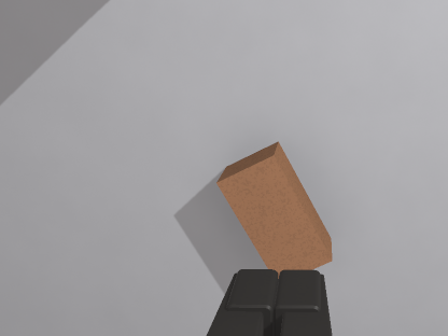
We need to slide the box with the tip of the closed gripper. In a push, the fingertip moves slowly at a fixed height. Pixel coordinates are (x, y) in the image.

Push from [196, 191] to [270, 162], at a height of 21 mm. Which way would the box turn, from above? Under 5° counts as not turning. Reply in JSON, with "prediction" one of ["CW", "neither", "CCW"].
{"prediction": "CW"}
